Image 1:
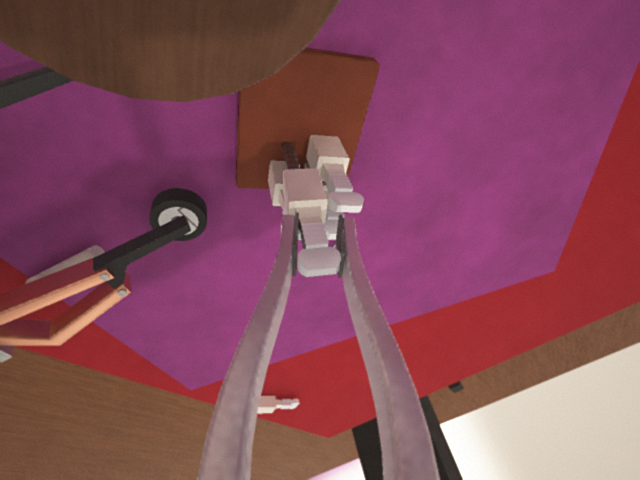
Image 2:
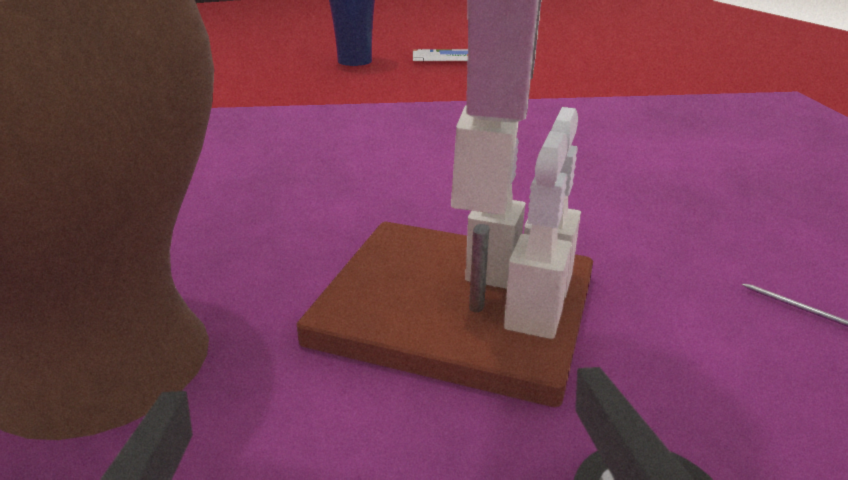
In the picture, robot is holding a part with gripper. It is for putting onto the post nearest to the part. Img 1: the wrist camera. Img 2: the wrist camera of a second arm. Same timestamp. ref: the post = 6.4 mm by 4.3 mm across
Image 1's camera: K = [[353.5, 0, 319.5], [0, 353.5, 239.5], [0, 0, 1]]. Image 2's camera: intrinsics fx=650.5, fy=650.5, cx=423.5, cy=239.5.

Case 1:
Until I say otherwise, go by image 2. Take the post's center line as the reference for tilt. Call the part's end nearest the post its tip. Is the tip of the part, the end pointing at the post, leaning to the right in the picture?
No
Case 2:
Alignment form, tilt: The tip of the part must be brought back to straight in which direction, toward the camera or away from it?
The tip must be brought back 2.0° toward the camera.
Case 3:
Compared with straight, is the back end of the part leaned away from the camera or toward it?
Toward the camera
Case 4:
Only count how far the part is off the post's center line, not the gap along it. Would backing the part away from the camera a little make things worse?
Yes
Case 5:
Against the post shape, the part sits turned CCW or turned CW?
CCW
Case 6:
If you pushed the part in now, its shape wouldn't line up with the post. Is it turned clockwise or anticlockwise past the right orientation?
It's turned anticlockwise past it.
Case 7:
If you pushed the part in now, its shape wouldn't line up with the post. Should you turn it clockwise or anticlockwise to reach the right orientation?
Turn it clockwise.
